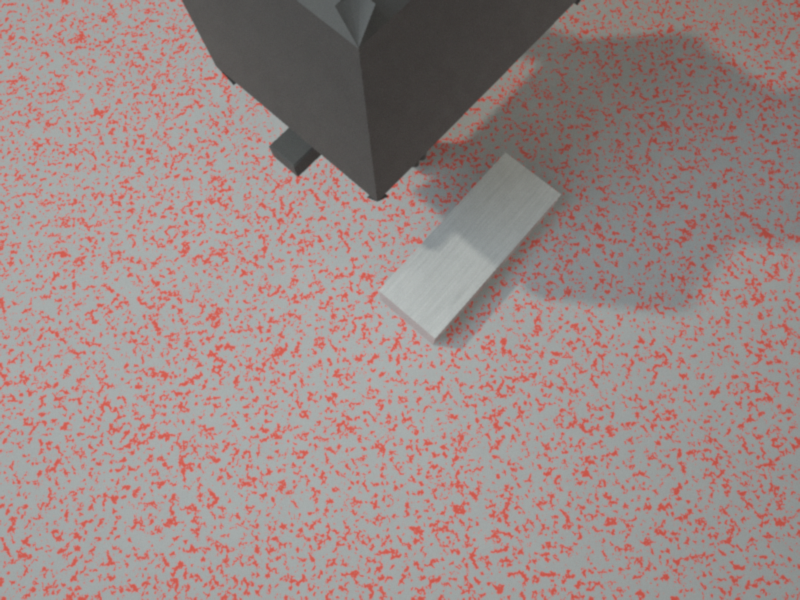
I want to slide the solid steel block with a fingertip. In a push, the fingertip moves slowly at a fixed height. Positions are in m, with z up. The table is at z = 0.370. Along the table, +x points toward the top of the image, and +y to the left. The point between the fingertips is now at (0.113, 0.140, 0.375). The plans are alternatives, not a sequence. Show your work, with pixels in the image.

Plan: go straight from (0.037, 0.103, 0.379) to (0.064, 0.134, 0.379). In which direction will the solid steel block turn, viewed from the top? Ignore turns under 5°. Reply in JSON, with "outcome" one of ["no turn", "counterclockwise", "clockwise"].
Center of mass: (469, 247)
Path: (515, 346) to (425, 271)
Looking along the push, its line passes 0.018 m left of the center of mass.
Pushing on the left turns it clockwise.
Answer: {"outcome": "clockwise"}

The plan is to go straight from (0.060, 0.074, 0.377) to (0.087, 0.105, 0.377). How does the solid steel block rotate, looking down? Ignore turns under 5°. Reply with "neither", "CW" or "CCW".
Center of mass: (469, 247)
Path: (591, 282) to (502, 213)
Looking along the push, its line passes 0.019 m right of the center of mass.
Pushing on the right turns it counterclockwise.
Answer: CCW

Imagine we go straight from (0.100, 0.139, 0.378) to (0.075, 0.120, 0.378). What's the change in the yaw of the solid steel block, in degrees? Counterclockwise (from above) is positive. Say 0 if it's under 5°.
Center of mass: (469, 247)
Path: (410, 178) to (463, 241)
Looking along the push, its line passes 0.001 m right of the center of mass.
That leaves almost no lever to turn it.
Answer: 0

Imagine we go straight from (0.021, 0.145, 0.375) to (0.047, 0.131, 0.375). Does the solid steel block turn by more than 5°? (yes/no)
Center of mass: (469, 247)
Path: (394, 392) to (432, 319)
The line of the push goes through the center of mass.
That leaves almost no lever to turn it.
Answer: no

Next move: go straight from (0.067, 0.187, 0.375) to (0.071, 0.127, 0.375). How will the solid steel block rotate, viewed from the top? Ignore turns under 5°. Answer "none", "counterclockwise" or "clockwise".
Center of mass: (469, 247)
Path: (278, 265) to (442, 253)
Looking along the push, its line passes 0.001 m right of the center of mass.
The fingertip meets that side 45° from head-on, so it slides along it, and the force ends up right of the center of mass.
That turns it counterclockwise.
Answer: counterclockwise

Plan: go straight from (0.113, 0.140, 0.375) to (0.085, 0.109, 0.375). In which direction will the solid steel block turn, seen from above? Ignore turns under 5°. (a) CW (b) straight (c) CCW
Center of mass: (469, 247)
Path: (407, 152) to (489, 218)
Looking along the push, its line passes 0.014 m left of the center of mass.
Pushing on the left turns it clockwise.
Answer: a
